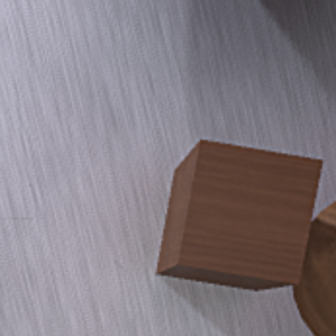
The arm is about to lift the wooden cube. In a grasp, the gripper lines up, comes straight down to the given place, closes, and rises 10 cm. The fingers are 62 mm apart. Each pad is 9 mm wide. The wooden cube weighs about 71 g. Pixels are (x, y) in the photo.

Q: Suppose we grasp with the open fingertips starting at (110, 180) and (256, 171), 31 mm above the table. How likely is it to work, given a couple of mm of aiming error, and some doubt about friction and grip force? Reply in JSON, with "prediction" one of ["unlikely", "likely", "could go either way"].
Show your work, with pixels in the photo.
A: Way in: a finger hits the wooden cube at (272, 151).
Answer: {"prediction": "unlikely"}
